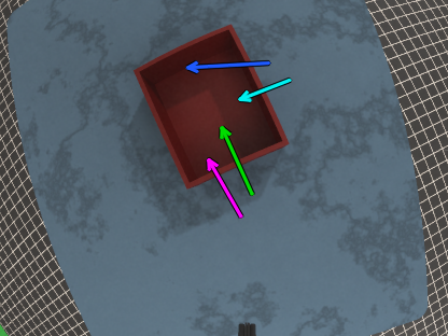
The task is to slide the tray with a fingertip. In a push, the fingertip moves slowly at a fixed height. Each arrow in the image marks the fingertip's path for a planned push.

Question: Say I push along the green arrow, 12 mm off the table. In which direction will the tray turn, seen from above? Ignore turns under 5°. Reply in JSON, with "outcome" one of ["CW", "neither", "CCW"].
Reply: {"outcome": "neither"}
